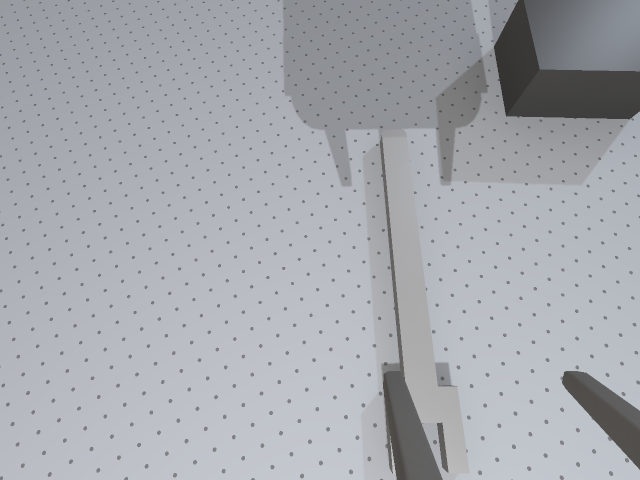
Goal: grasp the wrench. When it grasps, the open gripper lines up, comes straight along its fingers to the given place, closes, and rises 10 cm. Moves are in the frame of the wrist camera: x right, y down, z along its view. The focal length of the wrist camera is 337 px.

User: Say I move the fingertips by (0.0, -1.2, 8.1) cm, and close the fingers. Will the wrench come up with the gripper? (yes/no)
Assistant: yes
